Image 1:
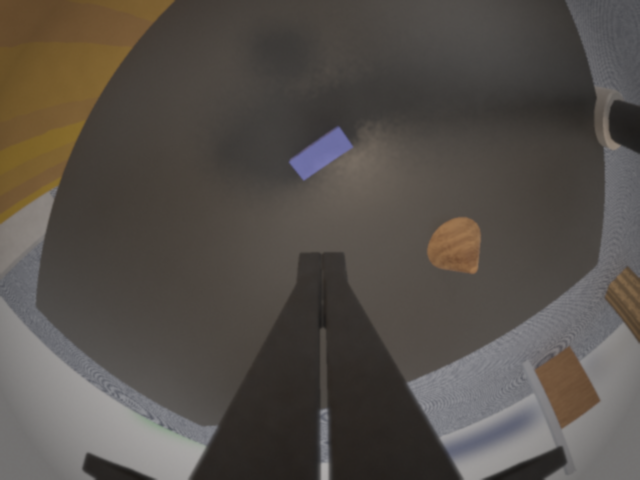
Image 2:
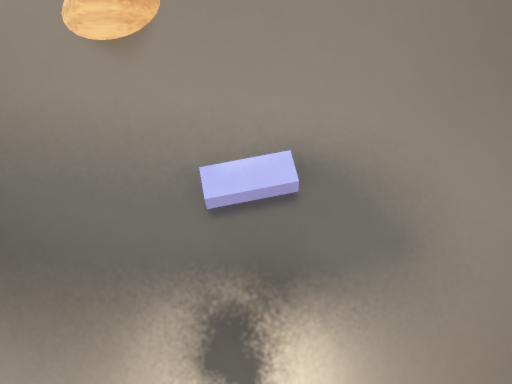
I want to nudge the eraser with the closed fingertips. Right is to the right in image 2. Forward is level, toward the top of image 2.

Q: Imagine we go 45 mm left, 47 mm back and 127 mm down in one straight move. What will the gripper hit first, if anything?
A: Nothing
